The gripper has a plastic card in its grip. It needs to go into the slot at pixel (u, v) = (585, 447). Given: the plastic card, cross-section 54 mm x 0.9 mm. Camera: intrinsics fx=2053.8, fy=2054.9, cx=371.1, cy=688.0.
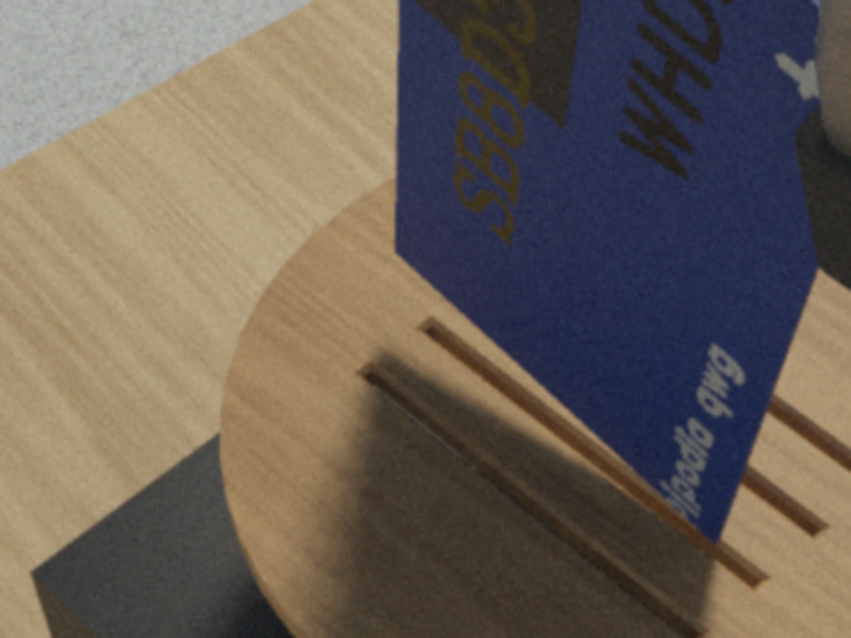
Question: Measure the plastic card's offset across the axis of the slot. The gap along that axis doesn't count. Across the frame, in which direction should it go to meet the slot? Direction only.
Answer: right

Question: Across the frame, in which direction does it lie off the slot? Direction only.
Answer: left

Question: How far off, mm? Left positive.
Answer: 4.3 mm

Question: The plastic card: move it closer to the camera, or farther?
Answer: Closer

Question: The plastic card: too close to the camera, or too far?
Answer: Too far

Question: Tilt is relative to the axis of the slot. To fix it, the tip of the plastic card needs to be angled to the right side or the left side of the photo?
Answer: It needs to be angled to the right side.

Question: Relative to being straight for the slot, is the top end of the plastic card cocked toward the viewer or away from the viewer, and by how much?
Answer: Toward the viewer, 10°

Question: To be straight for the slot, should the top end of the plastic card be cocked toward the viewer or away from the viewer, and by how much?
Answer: Away from the viewer, 10°

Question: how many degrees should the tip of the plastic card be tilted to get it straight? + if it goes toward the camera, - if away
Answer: +10°
